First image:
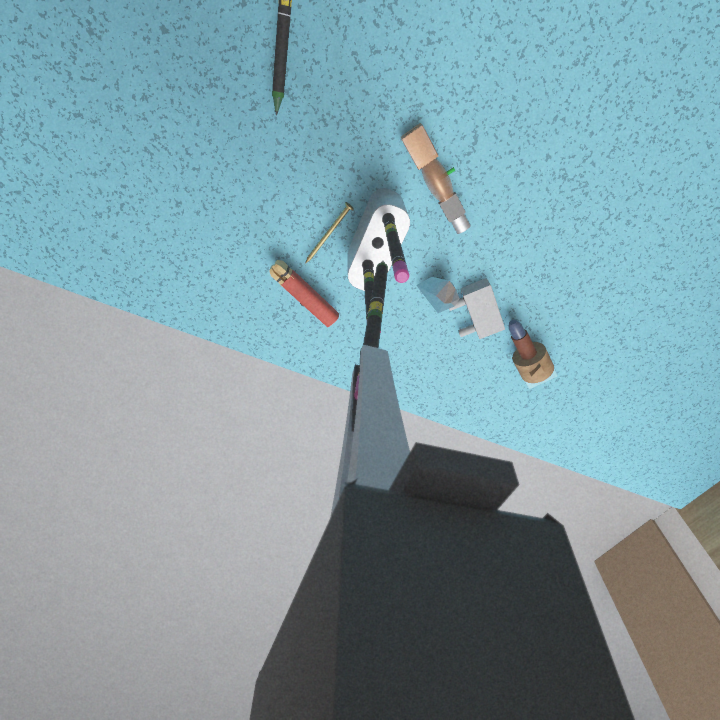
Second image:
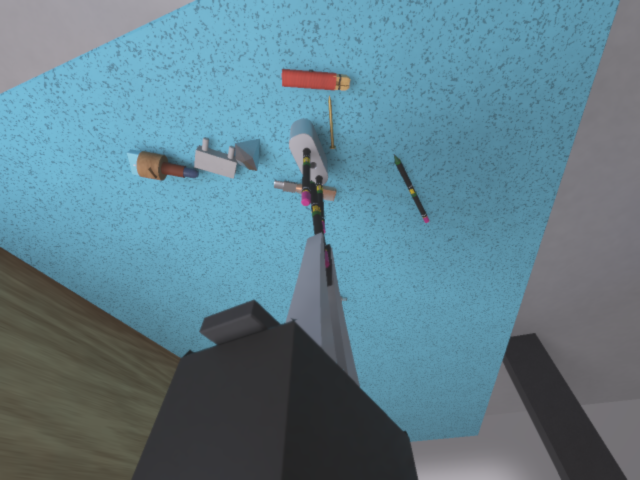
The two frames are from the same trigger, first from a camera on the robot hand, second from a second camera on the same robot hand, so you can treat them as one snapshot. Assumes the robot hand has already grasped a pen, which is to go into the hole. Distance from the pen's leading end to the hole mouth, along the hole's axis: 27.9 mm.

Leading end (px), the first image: (383, 260)
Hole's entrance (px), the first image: (377, 242)
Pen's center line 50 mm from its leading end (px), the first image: (377, 301)
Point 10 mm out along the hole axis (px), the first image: (378, 248)
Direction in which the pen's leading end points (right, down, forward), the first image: [0.09, -0.60, 0.80]
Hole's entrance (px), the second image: (313, 165)
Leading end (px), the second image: (311, 180)
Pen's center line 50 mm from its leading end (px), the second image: (315, 205)
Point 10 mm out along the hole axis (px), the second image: (313, 170)
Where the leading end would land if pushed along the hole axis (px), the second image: (311, 166)
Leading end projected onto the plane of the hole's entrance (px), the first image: (380, 244)
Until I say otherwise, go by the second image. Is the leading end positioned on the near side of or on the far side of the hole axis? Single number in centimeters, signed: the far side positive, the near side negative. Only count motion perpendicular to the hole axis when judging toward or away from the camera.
0.1
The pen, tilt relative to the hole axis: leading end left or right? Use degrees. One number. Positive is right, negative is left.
-3
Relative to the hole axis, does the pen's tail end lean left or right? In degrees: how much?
Right, 3°
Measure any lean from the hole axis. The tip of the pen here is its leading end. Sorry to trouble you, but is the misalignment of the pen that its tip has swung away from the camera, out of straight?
Yes
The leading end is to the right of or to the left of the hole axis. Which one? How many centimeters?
Left, 0.2 cm
